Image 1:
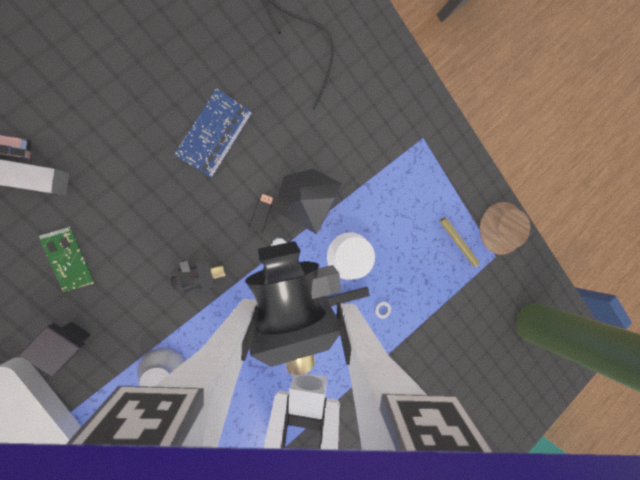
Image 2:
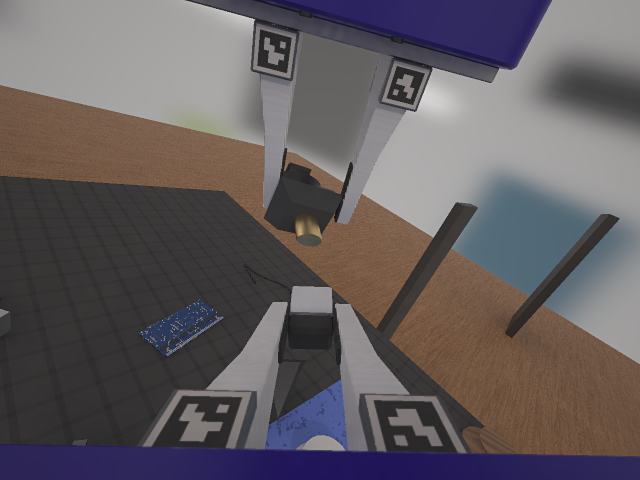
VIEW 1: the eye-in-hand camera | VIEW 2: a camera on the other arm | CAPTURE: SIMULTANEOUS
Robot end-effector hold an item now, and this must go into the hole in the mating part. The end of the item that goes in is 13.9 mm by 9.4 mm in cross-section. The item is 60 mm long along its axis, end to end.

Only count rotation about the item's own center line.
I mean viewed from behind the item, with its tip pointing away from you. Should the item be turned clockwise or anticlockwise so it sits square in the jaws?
Clockwise
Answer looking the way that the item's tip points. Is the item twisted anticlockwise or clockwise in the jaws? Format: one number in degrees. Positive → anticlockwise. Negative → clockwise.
+13
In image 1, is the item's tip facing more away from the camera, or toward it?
Away
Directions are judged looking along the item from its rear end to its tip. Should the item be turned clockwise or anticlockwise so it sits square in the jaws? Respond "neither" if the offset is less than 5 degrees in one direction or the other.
Clockwise
